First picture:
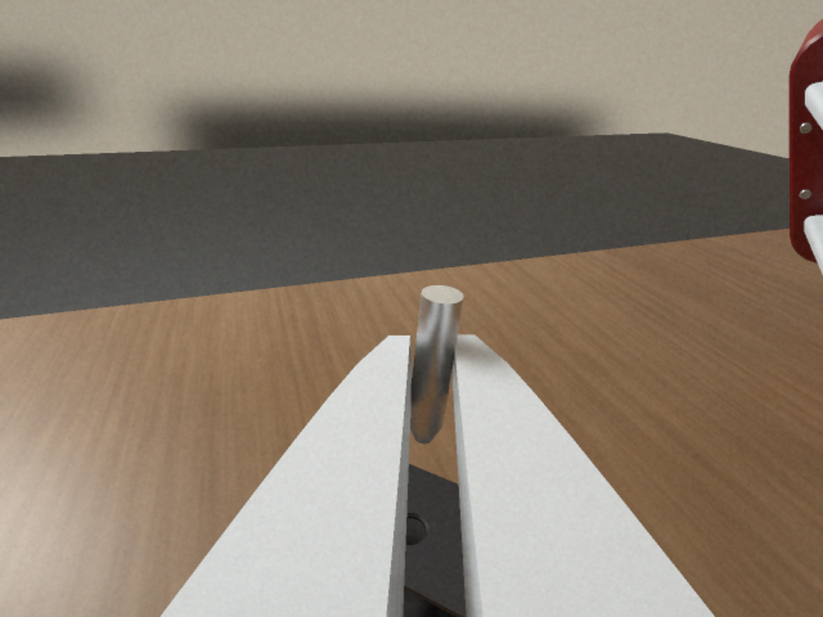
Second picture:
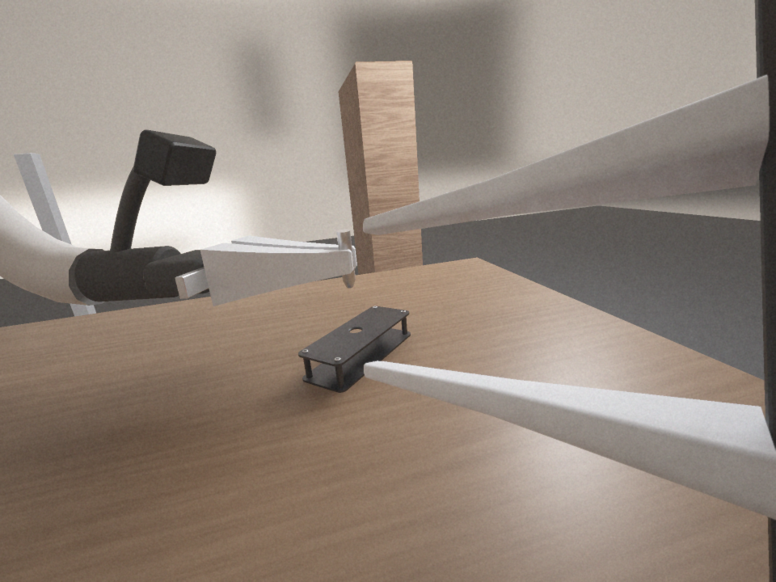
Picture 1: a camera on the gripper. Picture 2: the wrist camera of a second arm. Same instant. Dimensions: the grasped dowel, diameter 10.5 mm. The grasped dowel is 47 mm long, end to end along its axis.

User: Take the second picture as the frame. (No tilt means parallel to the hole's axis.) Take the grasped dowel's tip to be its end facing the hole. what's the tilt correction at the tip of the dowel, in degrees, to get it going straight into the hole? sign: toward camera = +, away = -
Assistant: +4°
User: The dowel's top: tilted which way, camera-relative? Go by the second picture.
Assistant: Toward the camera.
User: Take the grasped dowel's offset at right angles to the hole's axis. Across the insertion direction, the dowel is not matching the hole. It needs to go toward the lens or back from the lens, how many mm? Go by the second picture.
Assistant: Back from the lens, 3.1 mm.
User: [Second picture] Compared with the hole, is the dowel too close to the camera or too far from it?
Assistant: Too close
